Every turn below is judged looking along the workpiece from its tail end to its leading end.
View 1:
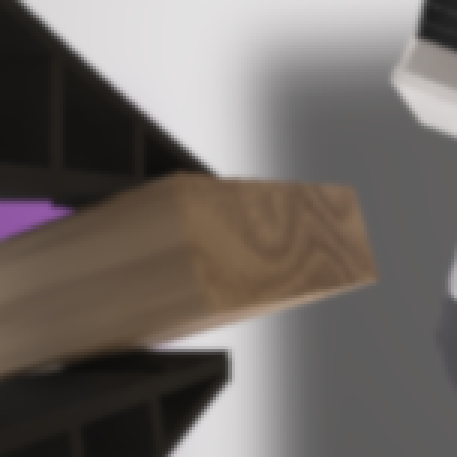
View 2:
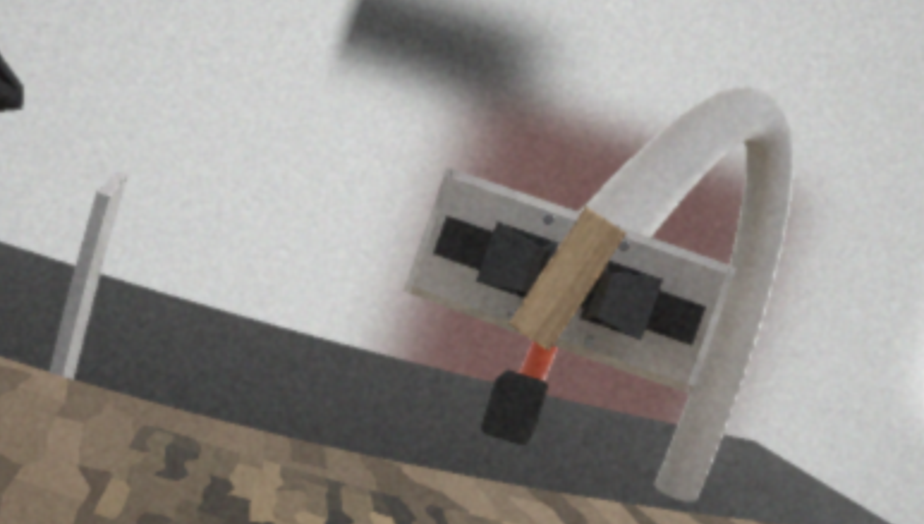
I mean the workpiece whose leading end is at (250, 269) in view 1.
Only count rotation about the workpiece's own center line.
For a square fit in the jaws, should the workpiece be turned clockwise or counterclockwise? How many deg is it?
Clockwise, 13.8°
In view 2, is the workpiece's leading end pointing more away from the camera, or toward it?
Toward
